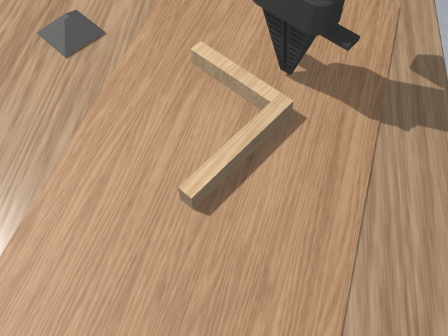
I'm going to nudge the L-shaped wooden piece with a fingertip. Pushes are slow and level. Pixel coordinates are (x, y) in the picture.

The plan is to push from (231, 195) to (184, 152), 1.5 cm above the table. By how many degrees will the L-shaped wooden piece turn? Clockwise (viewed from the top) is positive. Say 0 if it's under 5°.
24
